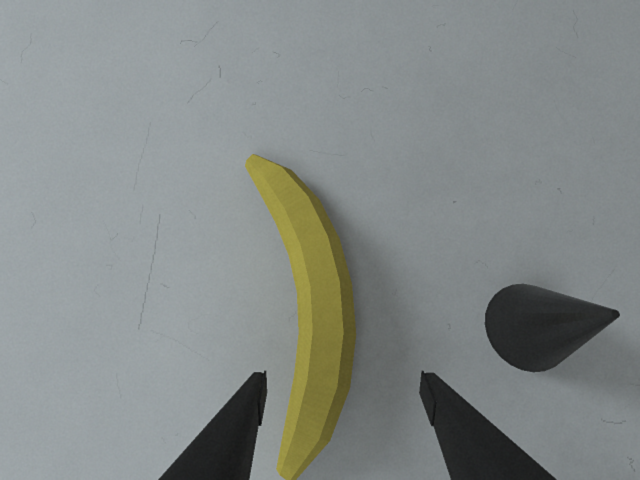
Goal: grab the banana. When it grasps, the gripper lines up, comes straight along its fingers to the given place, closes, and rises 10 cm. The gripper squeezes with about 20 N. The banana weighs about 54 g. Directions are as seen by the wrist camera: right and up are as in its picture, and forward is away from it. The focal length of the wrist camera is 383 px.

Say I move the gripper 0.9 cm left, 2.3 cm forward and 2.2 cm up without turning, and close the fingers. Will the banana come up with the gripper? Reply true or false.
false
